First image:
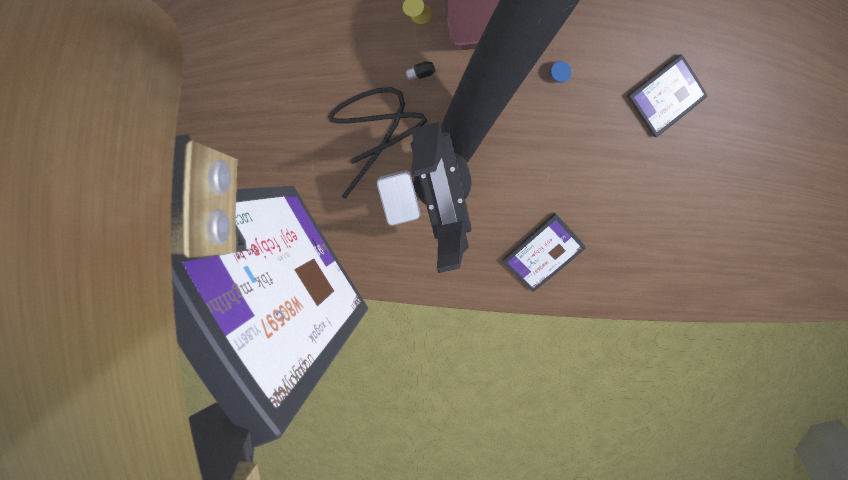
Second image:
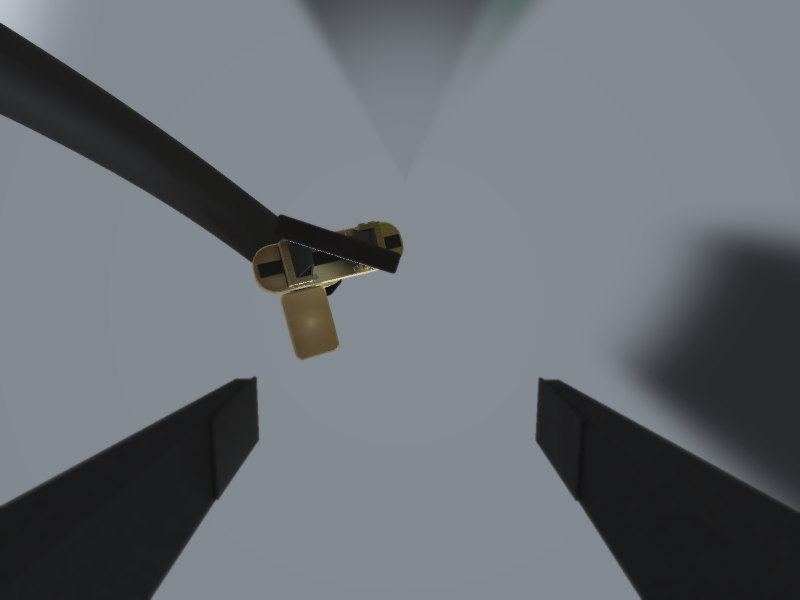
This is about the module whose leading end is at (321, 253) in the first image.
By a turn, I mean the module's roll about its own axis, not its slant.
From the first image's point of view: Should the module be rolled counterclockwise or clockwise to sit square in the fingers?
Clockwise
